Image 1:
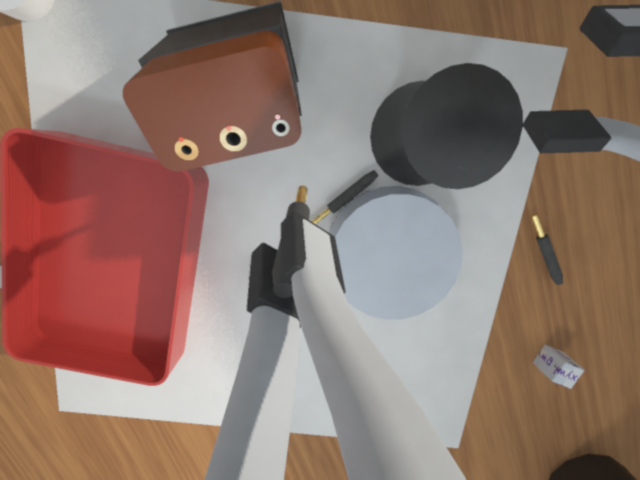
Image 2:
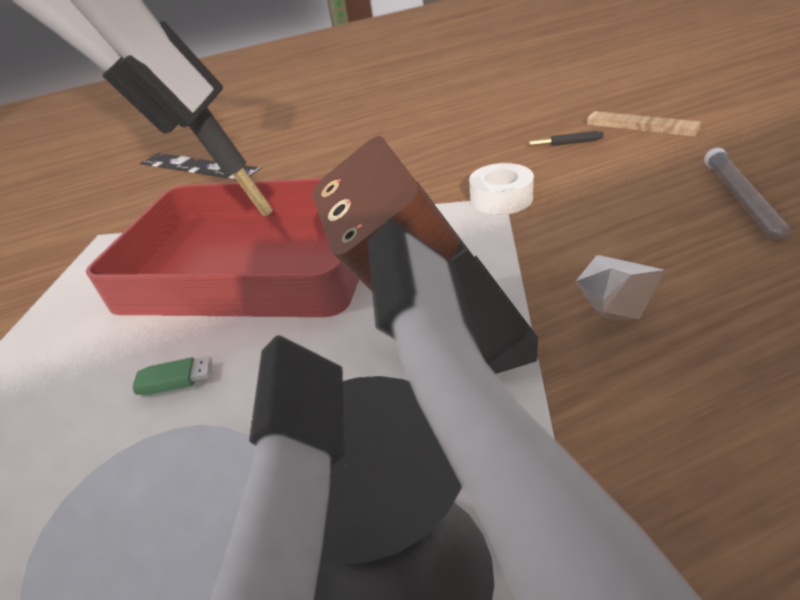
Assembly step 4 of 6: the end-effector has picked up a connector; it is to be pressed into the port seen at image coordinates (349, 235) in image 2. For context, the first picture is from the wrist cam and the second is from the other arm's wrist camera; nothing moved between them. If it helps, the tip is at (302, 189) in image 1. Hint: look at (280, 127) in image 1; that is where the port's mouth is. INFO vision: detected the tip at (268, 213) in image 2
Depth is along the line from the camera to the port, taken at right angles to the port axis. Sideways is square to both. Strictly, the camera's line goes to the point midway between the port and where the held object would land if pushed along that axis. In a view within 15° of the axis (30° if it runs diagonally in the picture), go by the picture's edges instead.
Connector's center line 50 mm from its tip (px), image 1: (288, 267)
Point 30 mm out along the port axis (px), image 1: (281, 161)
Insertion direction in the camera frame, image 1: [-0.10, -0.66, 0.75]
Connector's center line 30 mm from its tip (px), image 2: (212, 136)
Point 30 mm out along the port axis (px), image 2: (296, 179)
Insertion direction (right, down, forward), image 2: [0.56, 0.56, 0.61]
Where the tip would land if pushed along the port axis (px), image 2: (322, 264)
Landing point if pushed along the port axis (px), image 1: (299, 155)

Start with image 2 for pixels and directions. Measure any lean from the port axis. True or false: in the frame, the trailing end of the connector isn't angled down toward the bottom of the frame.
True

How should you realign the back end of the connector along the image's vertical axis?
Tilt it down

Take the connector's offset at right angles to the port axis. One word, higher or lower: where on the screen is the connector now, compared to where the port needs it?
lower

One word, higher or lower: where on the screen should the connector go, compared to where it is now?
higher
